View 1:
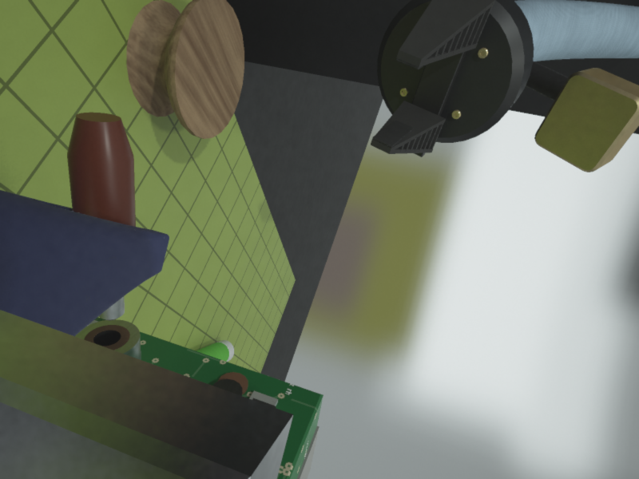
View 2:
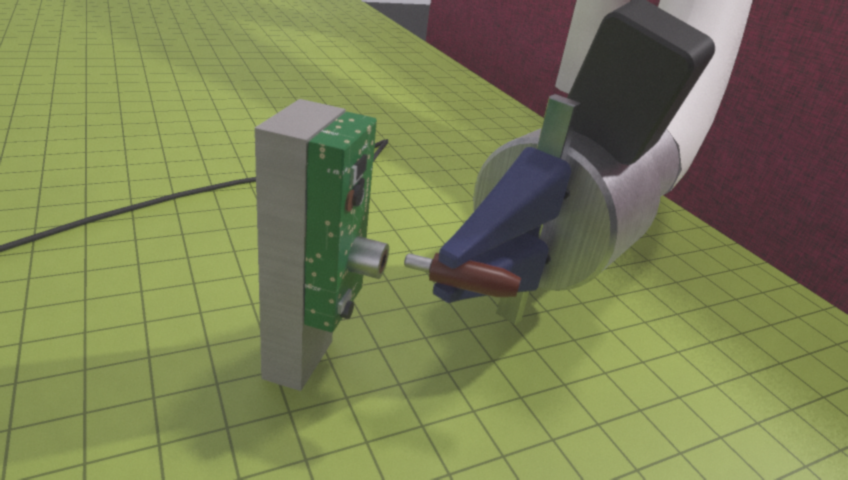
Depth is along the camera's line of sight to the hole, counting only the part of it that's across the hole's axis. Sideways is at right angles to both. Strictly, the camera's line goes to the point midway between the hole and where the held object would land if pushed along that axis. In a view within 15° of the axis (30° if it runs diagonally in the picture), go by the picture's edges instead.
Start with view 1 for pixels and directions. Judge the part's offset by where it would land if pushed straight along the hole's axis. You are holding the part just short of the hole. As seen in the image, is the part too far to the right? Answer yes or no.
Yes

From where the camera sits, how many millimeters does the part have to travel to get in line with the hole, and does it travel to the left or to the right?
1.2 mm, to the left

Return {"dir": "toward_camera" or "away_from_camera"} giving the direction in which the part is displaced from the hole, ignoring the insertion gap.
{"dir": "toward_camera"}

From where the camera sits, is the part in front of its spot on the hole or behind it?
in front
